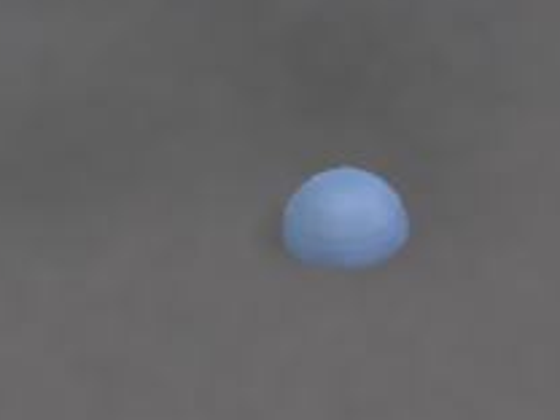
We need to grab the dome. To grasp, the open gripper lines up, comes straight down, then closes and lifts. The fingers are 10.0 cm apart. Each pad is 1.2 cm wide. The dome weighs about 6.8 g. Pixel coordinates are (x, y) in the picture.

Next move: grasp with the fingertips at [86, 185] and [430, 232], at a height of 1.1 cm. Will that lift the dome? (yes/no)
no
